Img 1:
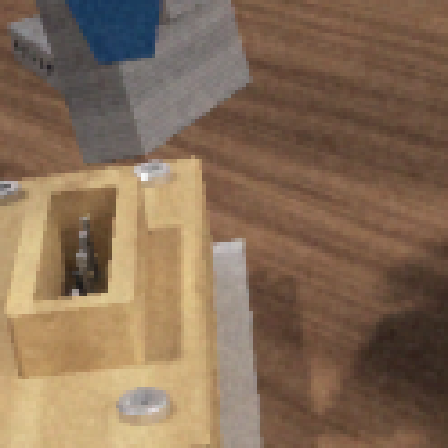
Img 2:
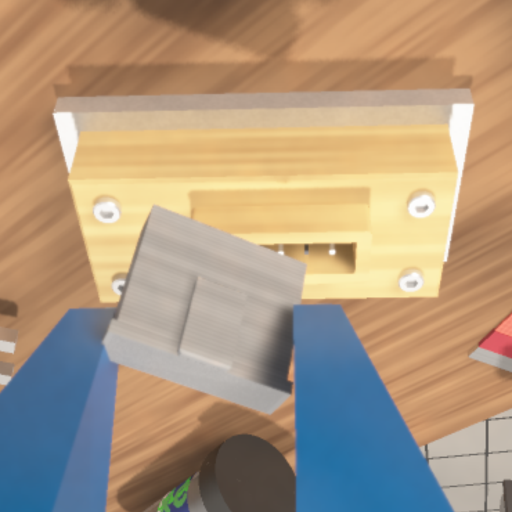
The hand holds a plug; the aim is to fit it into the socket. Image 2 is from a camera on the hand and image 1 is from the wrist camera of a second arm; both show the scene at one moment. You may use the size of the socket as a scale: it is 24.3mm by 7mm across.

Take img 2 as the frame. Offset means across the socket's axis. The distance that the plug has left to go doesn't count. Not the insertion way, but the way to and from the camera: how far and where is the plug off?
9.8 mm too close to the camera
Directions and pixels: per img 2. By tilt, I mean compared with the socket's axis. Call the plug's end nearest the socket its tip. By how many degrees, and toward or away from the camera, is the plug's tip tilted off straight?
8 degrees, toward the camera.
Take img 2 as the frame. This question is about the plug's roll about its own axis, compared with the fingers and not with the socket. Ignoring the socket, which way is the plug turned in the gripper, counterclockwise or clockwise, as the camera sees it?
It's turned clockwise in the gripper.
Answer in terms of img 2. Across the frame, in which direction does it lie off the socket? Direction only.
left
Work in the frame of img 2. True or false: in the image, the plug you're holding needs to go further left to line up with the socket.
False
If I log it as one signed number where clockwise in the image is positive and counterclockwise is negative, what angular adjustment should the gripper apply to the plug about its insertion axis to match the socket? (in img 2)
-25°
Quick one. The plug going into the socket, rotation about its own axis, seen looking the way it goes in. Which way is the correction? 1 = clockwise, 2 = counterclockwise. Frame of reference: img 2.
2
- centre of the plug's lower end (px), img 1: (172, 122)
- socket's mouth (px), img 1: (77, 239)
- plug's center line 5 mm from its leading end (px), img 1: (159, 73)
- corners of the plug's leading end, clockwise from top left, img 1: (85, 166), (196, 92), (251, 83), (145, 157)
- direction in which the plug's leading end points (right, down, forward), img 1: [0.26, 0.89, 0.38]
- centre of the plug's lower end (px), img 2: (224, 245)
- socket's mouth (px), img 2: (281, 259)
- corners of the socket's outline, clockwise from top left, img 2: (204, 245), (357, 242), (355, 273), (208, 276)
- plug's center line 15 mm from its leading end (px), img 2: (204, 330)
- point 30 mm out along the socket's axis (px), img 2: (281, 410)
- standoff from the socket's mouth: 7.5 mm
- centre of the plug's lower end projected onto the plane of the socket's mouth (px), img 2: (226, 211)
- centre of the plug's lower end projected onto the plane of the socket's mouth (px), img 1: (183, 192)
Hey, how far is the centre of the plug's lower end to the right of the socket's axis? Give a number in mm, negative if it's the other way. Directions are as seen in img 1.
+11.1
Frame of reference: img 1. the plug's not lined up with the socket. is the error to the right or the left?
to the right
